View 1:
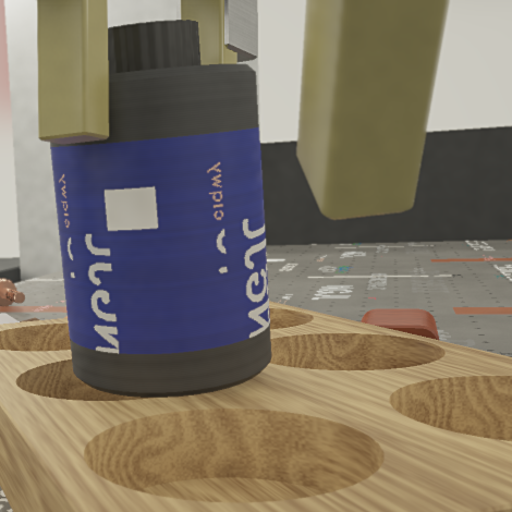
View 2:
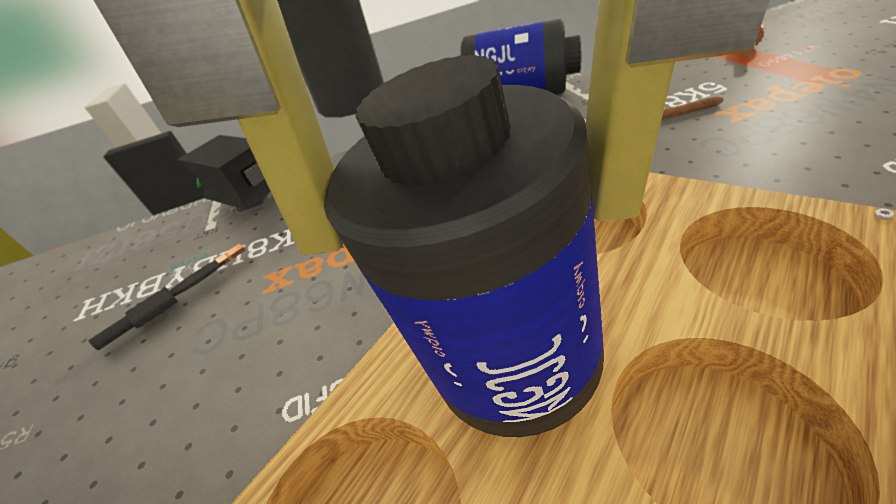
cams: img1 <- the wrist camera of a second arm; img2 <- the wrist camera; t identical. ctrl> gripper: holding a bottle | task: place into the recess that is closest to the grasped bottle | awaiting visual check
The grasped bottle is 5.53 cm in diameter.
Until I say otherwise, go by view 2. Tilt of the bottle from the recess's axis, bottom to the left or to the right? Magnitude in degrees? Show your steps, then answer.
Bottom at (515, 354)
50 mm back along its center line: (479, 248)
If it were straight, that would be at (497, 242)
The difference has a component of 18.9 px to the left
At about 3.99 px/mm, that's 18.9 / 3.99 = 4.7 mm
Its rear end leans asin(4.7 / 50) = 5° that way, so its bottom points to the right
Final answer: 5° right
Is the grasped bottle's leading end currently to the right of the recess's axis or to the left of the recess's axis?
right
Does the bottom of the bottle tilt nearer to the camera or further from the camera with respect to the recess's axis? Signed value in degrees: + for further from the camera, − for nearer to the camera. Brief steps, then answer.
Bottom at (515, 354)
50 mm back along its center line: (479, 248)
If it were straight, that would be at (497, 242)
The difference has a component of 1.7 px nearer to the camera
At about 2.61 px/mm, that's 1.7 / 2.61 = 0.7 mm
Its rear end leans asin(0.7 / 50) = 1° that way, so its bottom points further from the camera
Final answer: 1
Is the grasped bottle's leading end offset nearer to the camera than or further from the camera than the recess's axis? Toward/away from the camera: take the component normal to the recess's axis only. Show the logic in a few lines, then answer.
View 2: bottom at (515, 354), recess at (494, 327)
View 1: bottom at (171, 366), recess at (117, 374)
Let g be the gap along the axis, d the offset away from view 2's camera, and s the offset to the right in view 2
s ≈ 5.3 mm
In view 2 it looks -10.1 mm out along the axis: 0.61 g + 0.79 d - 0.02 s = -10.1
In view 1 it looks 1.7 mm out along the axis: 0.98 g + 0.12 d + 0.18 s = 1.7
Solving: g = 2.6 mm, d = -14.6 mm
Final answer: nearer
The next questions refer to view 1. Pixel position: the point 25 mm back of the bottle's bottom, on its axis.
(164, 279)
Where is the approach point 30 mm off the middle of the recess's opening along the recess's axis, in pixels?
(113, 270)
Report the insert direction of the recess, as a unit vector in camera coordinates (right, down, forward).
[0.05, 0.99, 0.10]
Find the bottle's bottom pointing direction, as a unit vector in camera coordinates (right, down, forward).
[0.09, 0.98, 0.18]
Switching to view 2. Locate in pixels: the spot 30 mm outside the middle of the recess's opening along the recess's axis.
(482, 269)
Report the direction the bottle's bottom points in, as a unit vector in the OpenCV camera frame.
[0.29, 0.70, 0.65]
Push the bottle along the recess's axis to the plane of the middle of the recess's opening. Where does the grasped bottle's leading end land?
(516, 359)
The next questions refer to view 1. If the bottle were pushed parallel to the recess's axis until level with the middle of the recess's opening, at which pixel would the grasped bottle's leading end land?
(171, 375)
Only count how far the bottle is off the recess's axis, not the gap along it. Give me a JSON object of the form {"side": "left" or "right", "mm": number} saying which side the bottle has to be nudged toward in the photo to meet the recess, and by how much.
{"side": "left", "mm": 15.2}
